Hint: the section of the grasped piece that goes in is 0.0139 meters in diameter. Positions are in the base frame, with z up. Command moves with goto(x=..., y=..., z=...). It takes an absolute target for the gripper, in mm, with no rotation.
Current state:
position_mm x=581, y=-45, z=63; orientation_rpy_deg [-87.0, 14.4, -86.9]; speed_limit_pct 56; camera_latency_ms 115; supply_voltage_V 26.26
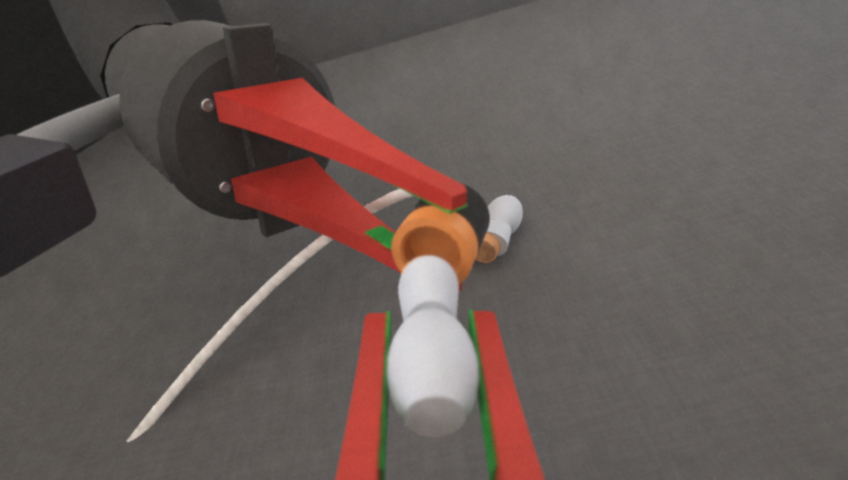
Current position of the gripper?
x=581, y=-45, z=63

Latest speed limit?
56%
